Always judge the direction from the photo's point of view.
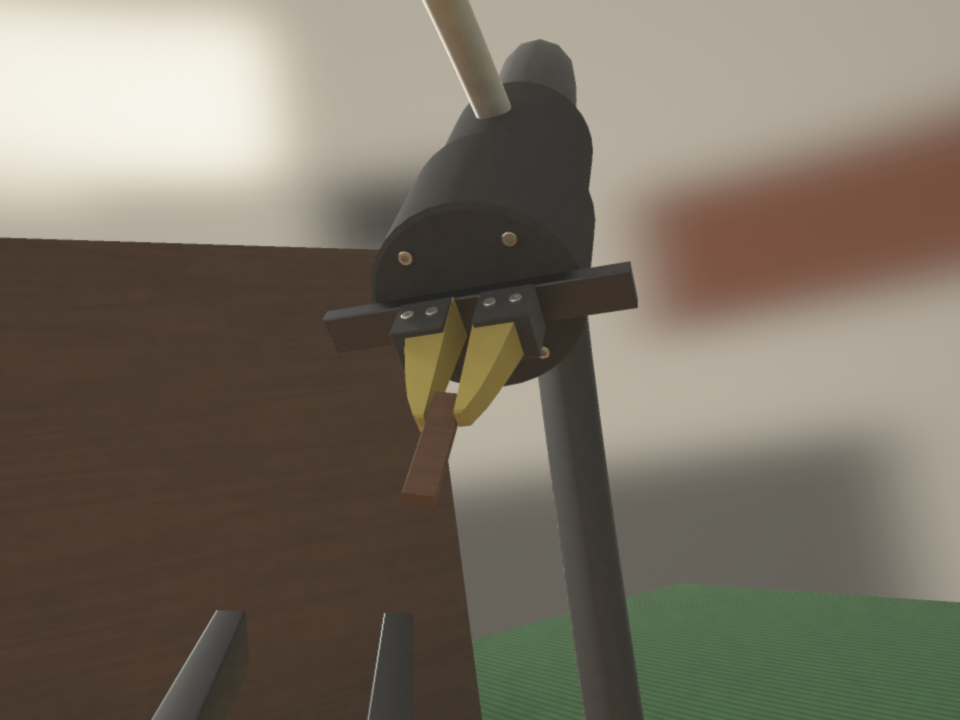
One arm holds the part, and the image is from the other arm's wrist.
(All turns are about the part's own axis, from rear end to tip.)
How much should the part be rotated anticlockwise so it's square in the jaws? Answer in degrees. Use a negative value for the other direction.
16
